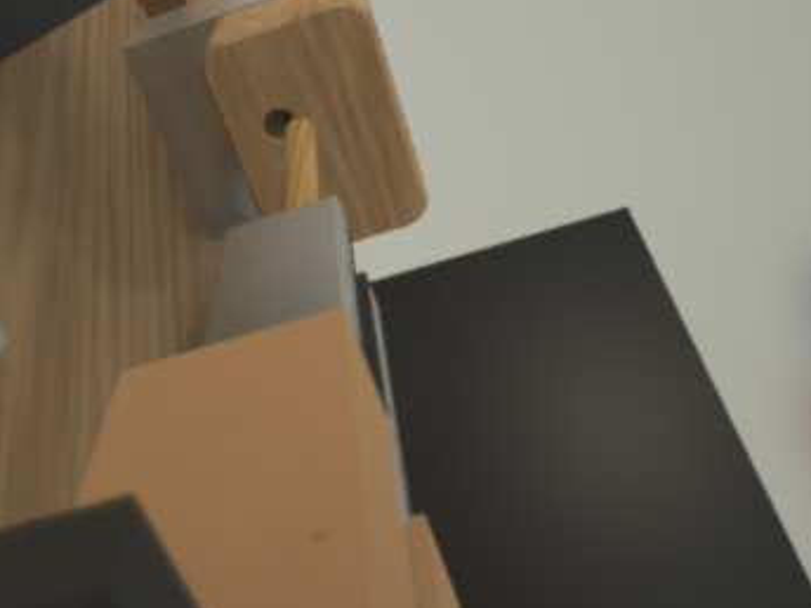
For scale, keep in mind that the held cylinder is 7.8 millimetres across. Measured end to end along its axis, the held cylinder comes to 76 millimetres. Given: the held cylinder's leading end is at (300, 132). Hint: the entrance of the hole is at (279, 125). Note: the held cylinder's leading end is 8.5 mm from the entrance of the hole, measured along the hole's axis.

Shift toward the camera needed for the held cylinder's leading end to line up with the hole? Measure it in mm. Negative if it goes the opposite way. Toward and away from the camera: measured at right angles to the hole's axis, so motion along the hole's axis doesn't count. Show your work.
Leading end at (300, 132), hole at (279, 125)
Gap along the axis ≈ 8.5 mm
Pushed straight in, it lands at (300, 119)
Its miss has a component of 6.3 px toward the camera
Scale that way ≈ 3.68 px/mm
Offset = 6.3 / 3.68 = 1.7 mm
Answer: -1.7

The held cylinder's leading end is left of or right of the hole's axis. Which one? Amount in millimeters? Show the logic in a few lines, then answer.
Leading end at (300, 132), hole at (279, 125)
Gap along the axis ≈ 8.5 mm
Pushed straight in, it lands at (300, 119)
Its miss has a component of 20.5 px right
Scale that way ≈ 3.93 px/mm
Offset = 20.5 / 3.93 = 5.2 mm
Answer: 5.2 mm right

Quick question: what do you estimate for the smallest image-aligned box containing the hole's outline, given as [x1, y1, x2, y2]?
[263, 109, 295, 140]

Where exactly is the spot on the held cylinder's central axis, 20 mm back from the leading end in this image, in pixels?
(300, 168)

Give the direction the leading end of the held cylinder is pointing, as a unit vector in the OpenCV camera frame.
[0.00, -0.46, 0.89]

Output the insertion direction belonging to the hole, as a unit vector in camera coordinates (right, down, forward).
[0.00, -0.42, 0.91]
